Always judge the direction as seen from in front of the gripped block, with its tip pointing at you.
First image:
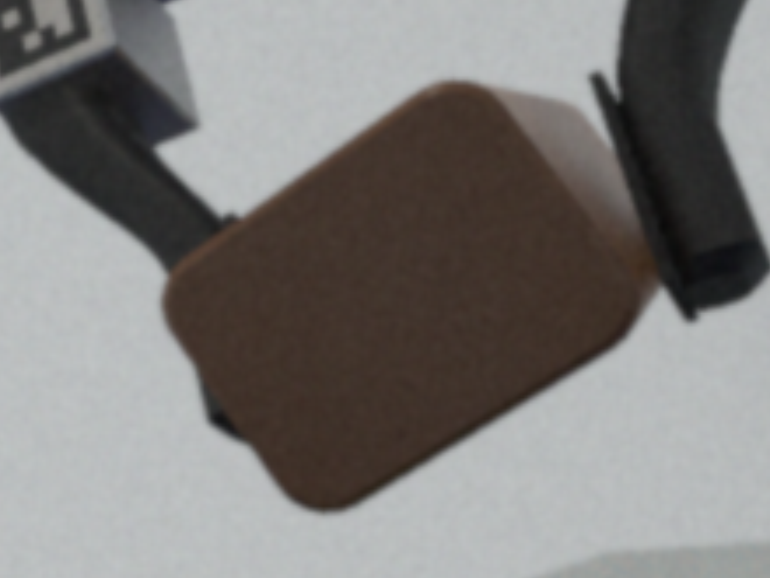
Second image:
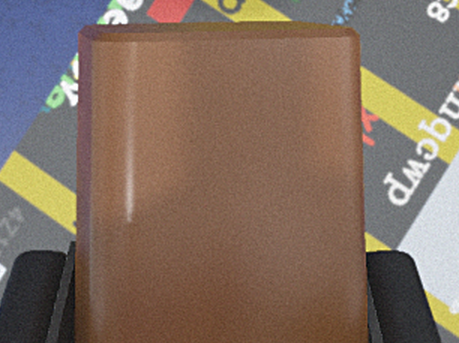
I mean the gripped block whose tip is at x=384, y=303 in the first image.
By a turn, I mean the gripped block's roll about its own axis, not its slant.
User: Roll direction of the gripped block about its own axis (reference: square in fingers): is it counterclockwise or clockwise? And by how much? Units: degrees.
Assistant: counterclockwise, 15 degrees
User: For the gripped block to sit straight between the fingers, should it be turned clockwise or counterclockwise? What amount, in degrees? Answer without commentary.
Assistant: clockwise, 15 degrees
